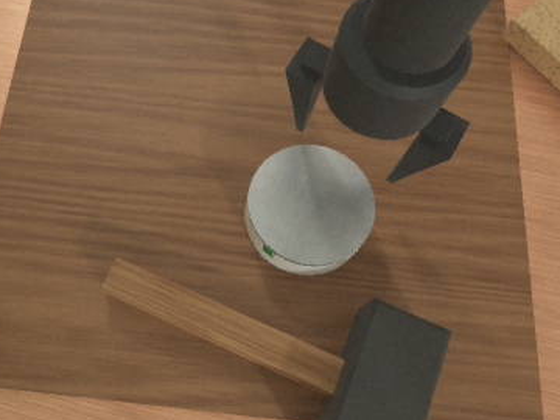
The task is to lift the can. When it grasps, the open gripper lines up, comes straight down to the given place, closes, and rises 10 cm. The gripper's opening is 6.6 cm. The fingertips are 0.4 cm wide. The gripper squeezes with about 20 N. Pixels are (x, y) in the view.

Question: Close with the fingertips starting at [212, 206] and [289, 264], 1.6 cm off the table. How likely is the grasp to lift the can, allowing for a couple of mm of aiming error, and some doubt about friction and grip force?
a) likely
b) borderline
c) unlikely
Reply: c
